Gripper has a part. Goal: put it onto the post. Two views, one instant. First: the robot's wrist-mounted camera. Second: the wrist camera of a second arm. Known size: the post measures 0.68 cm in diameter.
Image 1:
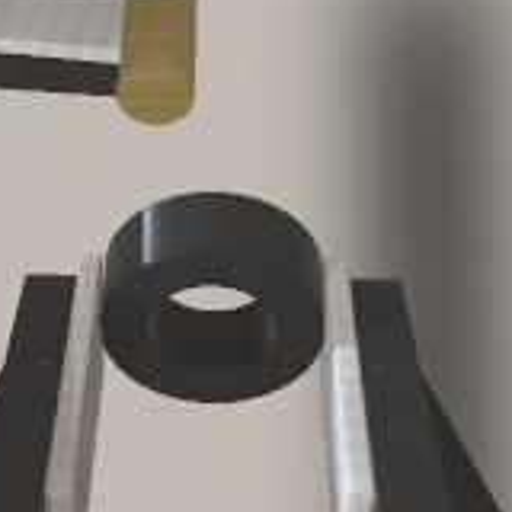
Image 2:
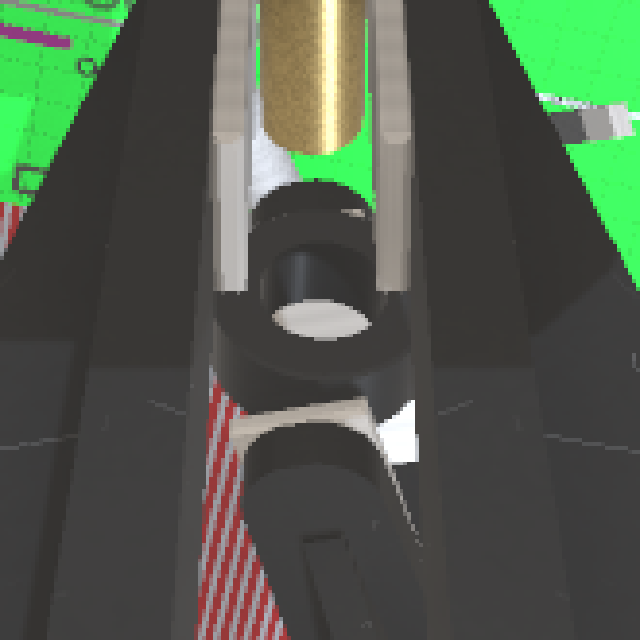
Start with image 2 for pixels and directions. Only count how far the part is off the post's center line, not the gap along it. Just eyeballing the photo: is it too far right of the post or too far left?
It's too far right.
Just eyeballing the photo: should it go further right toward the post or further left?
It should go further left.
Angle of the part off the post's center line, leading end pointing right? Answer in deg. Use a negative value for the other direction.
2.6
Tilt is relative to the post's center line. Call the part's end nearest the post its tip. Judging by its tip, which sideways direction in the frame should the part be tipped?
Left
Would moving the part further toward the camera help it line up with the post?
Yes
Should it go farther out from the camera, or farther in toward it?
Farther in toward the camera, 5.2 mm.
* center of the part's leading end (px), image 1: [213, 268]
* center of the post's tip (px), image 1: [155, 95]
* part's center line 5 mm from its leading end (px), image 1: [212, 316]
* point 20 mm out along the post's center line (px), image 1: [147, 252]
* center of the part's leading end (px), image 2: [323, 289]
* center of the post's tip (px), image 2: [312, 118]
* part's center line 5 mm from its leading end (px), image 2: [320, 334]
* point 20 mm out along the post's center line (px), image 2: [312, 320]
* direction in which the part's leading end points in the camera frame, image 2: [0.04, -0.81, -0.59]
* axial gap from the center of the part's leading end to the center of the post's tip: 22.6 mm
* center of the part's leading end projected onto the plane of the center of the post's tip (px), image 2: [324, 65]
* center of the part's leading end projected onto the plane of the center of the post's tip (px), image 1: [215, 88]
